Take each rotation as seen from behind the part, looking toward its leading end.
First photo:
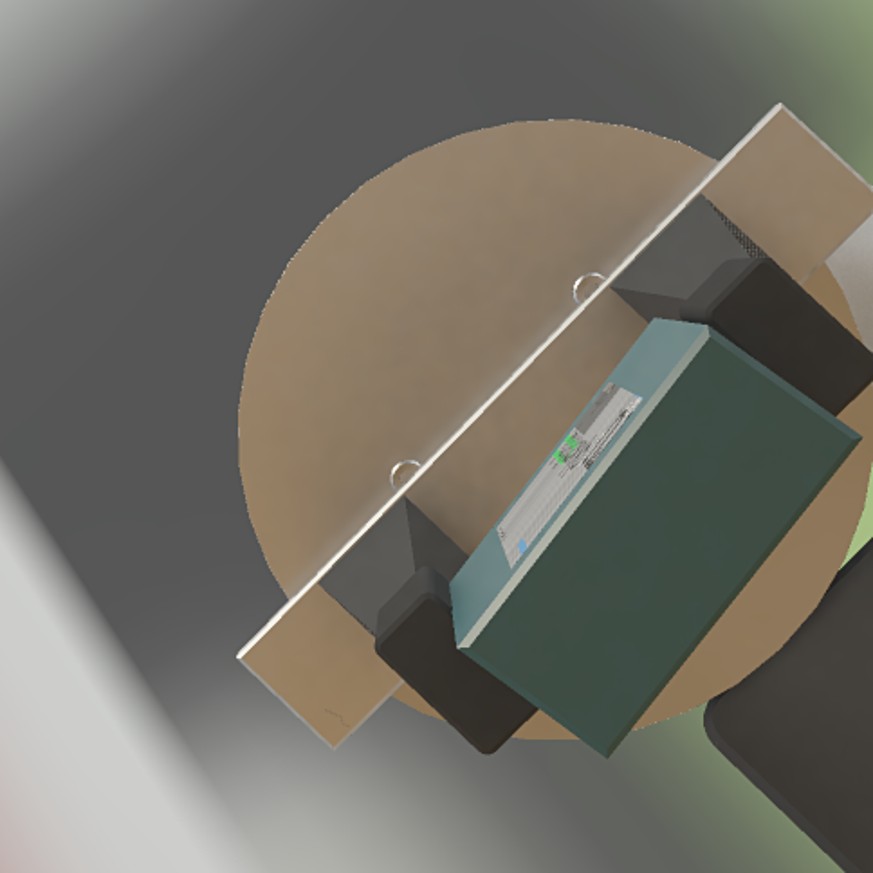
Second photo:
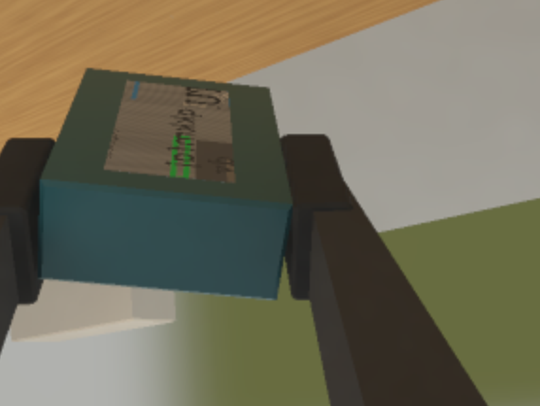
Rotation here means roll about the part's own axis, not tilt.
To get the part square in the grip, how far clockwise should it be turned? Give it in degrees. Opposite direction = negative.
-7

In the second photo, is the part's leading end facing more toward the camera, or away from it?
Away
